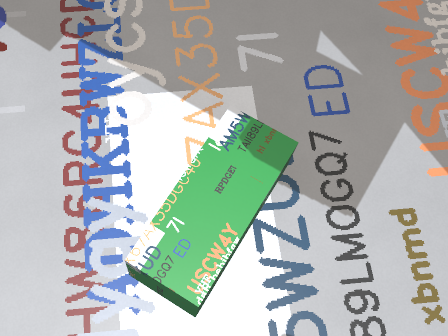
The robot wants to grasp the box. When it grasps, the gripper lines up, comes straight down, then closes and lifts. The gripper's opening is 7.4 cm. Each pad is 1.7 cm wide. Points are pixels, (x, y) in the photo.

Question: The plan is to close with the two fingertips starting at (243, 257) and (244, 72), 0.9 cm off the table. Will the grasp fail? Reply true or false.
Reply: true
